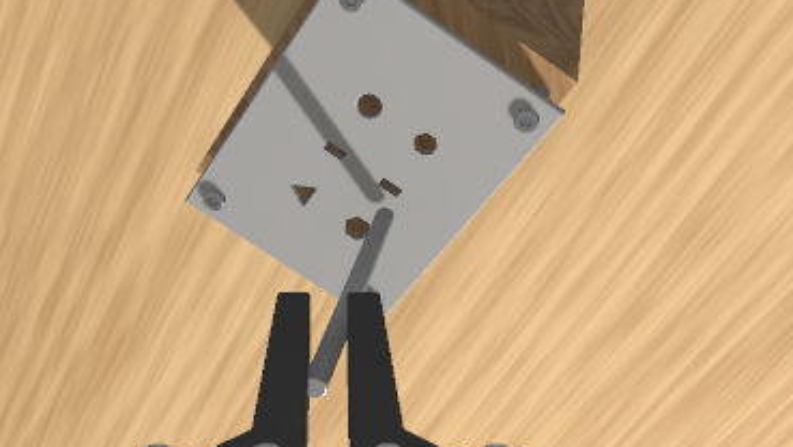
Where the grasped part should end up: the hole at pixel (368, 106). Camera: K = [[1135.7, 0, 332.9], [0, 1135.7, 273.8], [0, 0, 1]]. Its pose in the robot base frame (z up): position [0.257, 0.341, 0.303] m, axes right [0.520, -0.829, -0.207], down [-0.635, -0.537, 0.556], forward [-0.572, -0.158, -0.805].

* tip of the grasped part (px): [385, 215]
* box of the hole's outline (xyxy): [356, 94, 381, 117]
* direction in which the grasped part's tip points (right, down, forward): [0.21, -0.46, 0.86]
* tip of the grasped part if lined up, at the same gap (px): [366, 110]
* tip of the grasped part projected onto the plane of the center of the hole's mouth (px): [386, 210]
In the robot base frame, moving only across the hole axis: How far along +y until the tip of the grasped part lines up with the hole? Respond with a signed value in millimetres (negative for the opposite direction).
17.2
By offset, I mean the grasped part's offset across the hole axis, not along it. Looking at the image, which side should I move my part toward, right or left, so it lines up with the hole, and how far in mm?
Left, 11.5 mm
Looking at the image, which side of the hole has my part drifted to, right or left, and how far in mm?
Right, 11.5 mm
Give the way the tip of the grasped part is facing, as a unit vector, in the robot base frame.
[-0.09, -0.06, -0.99]
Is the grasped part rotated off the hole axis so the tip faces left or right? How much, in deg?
right, 2°
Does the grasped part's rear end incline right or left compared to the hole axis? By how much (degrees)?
left, 2°
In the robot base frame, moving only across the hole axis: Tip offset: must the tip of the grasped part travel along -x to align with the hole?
no
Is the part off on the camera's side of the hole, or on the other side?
the other side
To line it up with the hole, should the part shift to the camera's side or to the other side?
the camera's side
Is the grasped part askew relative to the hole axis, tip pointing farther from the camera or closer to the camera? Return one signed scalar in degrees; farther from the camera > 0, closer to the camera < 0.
6
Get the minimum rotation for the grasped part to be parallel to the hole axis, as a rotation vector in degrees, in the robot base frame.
[4, -5, 0]
